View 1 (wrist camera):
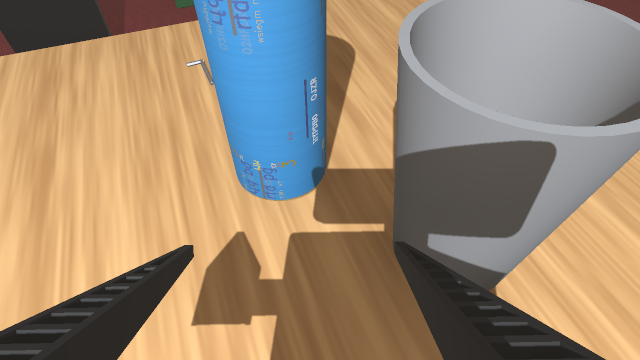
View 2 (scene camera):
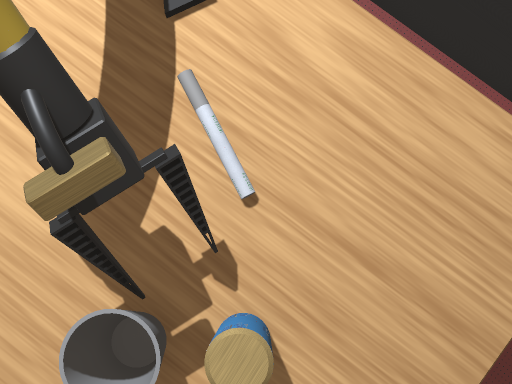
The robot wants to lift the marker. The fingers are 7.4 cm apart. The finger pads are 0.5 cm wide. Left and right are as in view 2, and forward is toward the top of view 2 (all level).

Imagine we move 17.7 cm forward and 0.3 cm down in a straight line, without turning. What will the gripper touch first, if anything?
Nothing
